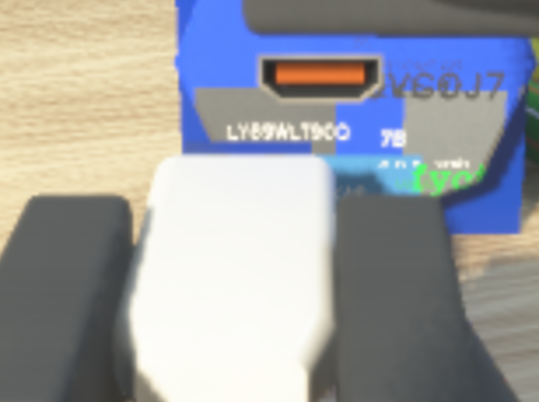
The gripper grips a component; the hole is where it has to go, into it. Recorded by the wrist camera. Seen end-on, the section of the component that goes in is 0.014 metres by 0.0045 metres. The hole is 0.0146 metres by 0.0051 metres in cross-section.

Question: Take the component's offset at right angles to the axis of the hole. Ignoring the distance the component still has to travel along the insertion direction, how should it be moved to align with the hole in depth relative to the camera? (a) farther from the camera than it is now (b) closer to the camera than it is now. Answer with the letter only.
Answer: b
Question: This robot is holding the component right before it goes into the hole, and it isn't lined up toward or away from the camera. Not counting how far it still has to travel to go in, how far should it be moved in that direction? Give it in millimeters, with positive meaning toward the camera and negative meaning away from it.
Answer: +3.2 mm
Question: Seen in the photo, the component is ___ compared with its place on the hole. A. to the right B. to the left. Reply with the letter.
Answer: B
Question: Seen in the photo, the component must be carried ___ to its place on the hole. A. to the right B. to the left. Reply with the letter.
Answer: A
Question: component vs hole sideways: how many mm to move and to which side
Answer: 7.9 mm, right
